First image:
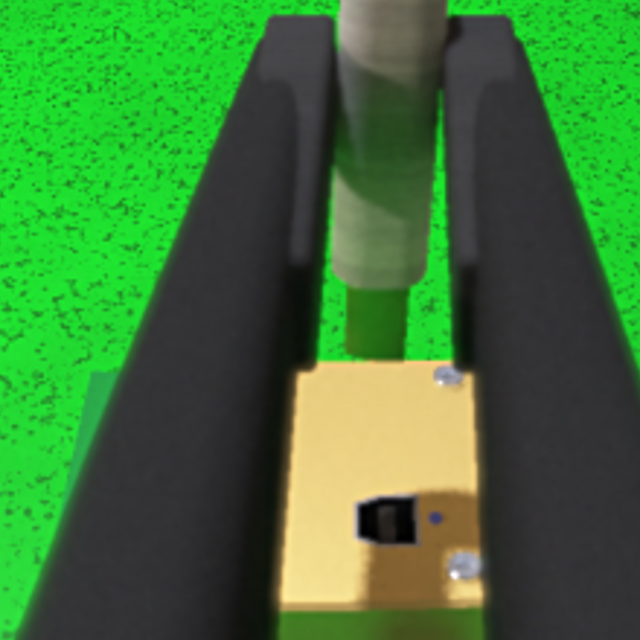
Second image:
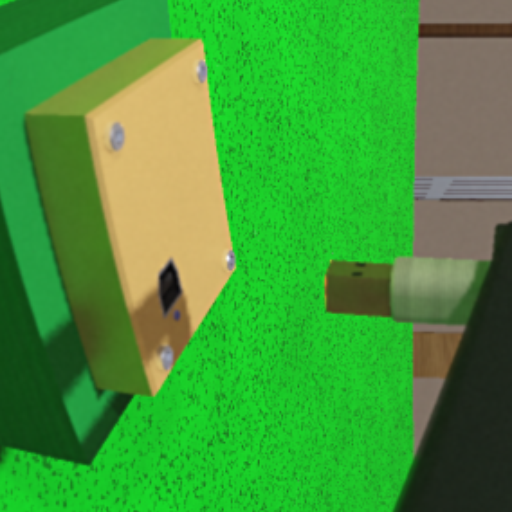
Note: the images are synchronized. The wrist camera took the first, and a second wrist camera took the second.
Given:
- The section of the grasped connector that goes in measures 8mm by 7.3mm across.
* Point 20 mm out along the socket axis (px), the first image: (385, 421)
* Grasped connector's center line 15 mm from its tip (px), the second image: (410, 289)
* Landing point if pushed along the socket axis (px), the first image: (378, 505)
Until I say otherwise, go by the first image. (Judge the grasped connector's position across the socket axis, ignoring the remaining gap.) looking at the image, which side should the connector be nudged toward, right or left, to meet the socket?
right
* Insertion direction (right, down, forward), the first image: [0.00, 0.88, 0.47]
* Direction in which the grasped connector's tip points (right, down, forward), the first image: [-0.06, 0.90, 0.44]
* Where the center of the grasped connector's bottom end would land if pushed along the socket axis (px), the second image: (173, 273)
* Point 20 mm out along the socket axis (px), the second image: (266, 293)
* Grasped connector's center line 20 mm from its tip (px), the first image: (382, 208)
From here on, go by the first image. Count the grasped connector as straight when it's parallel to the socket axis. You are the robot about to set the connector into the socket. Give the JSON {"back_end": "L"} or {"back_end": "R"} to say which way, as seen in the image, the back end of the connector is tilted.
{"back_end": "R"}
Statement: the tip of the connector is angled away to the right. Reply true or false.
false
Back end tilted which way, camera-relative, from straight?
Away from the camera.
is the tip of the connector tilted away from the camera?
no
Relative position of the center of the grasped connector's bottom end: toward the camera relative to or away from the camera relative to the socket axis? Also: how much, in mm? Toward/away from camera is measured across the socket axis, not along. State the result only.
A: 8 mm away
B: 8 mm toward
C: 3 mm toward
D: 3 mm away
D
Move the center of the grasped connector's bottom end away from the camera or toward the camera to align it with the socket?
Toward
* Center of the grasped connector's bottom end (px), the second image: (328, 284)
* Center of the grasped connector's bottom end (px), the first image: (374, 341)
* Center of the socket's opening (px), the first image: (386, 520)
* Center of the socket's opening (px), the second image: (169, 285)
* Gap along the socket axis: 31 mm
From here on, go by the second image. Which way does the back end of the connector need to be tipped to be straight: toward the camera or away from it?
The back end needs to be tipped toward the camera.
